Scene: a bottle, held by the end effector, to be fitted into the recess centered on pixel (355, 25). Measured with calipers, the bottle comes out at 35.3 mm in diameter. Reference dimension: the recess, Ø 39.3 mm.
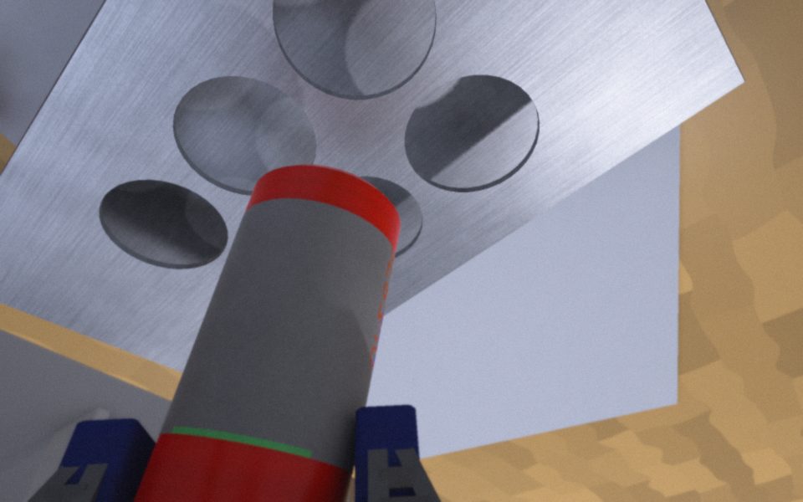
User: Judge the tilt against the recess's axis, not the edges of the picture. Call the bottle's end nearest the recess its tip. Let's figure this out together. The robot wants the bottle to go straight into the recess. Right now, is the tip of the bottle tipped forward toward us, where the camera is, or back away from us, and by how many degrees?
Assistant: Forward toward us, 16.5 degrees.
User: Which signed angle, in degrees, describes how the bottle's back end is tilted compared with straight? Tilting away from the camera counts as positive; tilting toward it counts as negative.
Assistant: +16.5°
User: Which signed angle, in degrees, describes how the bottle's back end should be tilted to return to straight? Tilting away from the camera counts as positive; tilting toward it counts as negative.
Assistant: -16.5°
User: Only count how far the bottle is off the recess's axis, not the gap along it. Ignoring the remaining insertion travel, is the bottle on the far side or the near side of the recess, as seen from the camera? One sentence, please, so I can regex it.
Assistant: It is on the far side.
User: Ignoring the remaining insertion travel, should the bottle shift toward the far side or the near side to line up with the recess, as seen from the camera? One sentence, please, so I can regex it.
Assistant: It should shift toward the near side.
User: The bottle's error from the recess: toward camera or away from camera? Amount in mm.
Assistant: Away from camera, 31 mm.
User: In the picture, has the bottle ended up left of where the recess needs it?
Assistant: Yes
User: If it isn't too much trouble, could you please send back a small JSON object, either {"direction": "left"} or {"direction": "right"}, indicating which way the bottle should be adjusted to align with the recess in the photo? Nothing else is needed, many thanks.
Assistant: {"direction": "right"}
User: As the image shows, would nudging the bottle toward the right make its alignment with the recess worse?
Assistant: No
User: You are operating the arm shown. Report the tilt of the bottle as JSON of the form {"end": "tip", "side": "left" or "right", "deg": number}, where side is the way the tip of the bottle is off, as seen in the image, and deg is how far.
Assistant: {"end": "tip", "side": "right", "deg": 10.1}
